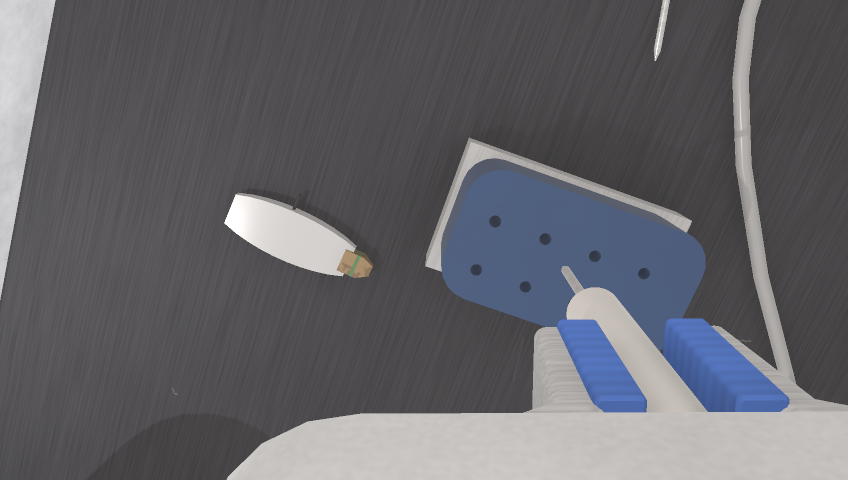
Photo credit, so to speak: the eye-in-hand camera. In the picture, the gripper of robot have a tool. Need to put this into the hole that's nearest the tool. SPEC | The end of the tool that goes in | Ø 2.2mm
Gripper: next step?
It's lined up and straight, so slide it straight in.
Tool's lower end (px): (563, 266)
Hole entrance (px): (545, 239)
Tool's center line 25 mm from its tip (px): (584, 299)
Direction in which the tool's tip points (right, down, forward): [0.02, -0.25, 0.97]
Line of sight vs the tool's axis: 20°
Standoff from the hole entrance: 28.3 mm
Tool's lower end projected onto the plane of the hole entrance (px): (545, 239)
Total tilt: 0°
